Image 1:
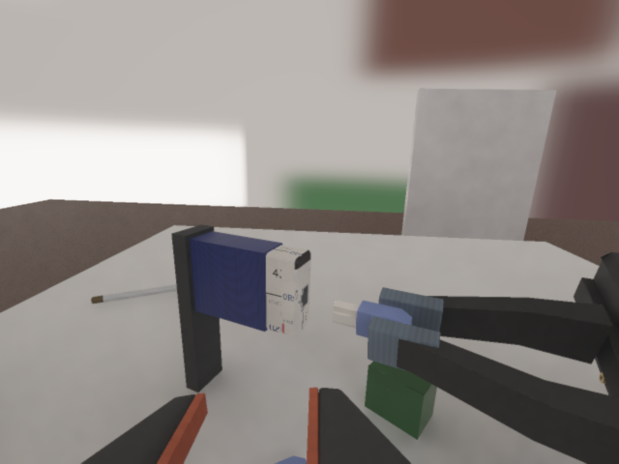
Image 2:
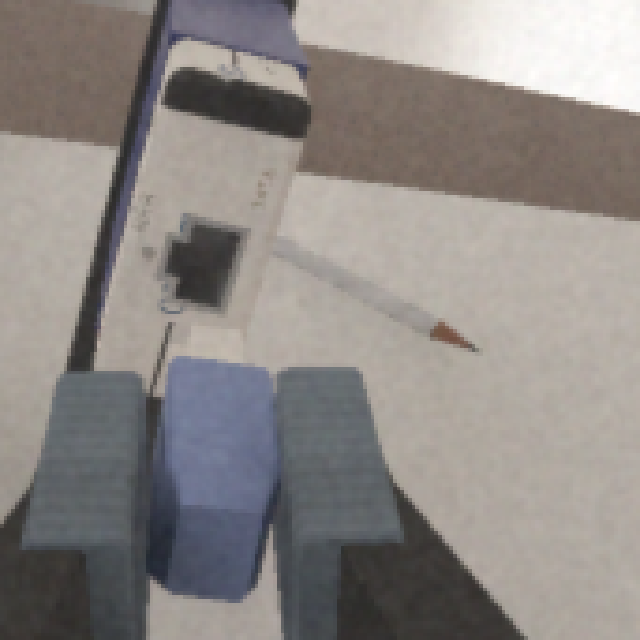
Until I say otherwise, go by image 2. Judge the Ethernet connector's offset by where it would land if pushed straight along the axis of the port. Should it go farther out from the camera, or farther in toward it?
Farther in toward the camera, 6.8 mm.
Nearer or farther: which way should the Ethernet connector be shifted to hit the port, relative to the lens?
Nearer
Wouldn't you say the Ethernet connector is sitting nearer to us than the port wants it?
No
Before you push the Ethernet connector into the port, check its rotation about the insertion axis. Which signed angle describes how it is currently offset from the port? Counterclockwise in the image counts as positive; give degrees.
+5°
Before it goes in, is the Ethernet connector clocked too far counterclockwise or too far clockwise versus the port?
counterclockwise
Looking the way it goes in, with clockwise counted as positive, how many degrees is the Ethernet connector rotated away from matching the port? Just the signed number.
-5
